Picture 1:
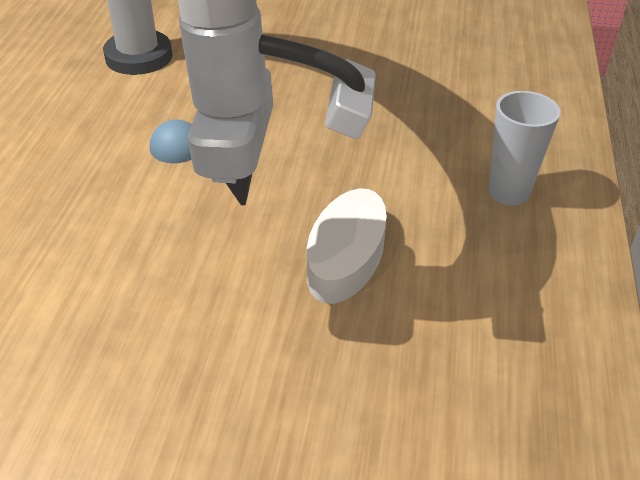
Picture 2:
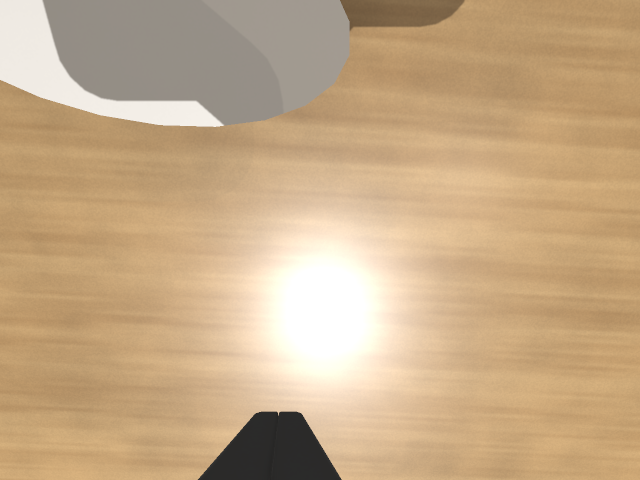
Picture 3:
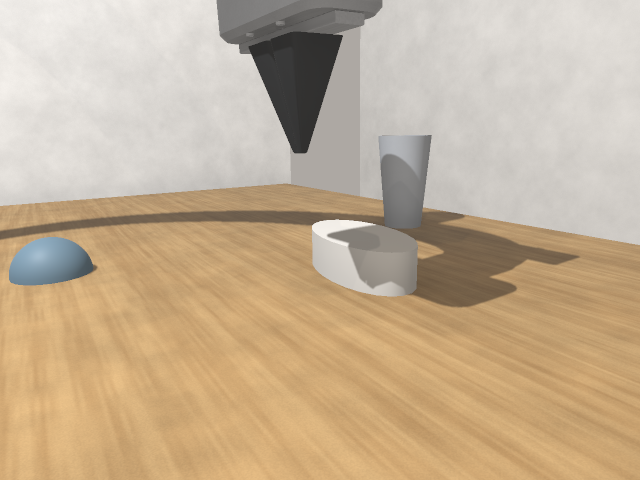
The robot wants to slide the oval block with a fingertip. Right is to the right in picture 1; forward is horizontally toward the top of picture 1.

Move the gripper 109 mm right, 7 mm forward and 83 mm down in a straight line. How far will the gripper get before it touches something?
About 116 mm
